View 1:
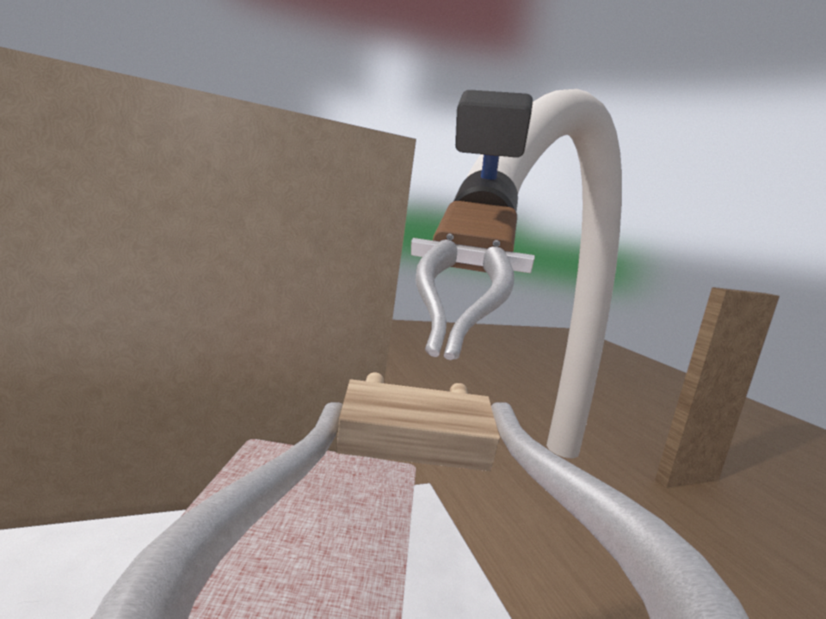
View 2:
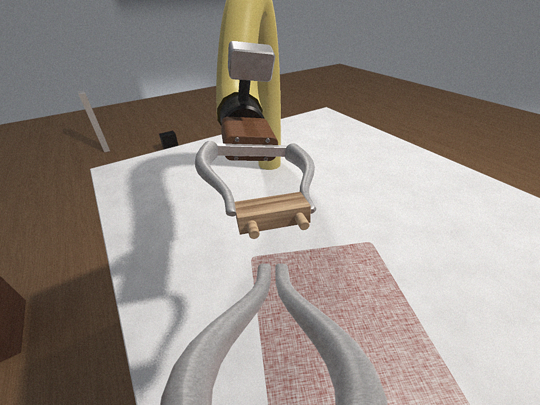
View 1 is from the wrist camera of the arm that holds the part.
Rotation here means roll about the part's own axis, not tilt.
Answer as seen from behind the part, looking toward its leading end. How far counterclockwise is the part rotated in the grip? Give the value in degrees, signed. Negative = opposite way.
-8

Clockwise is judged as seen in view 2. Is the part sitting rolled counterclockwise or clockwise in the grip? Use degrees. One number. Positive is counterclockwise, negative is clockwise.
8

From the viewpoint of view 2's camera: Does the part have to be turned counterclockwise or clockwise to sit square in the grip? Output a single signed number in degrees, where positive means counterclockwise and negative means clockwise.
-8

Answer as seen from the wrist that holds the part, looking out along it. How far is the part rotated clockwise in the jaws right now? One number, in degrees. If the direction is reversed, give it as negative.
8
